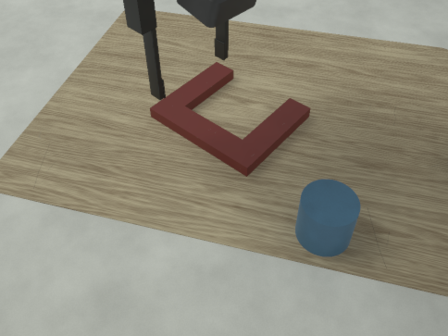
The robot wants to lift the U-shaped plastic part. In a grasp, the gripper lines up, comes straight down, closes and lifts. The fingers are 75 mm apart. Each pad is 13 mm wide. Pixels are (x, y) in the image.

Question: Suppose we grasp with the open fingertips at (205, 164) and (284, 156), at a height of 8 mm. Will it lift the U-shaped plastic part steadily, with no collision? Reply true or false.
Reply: false
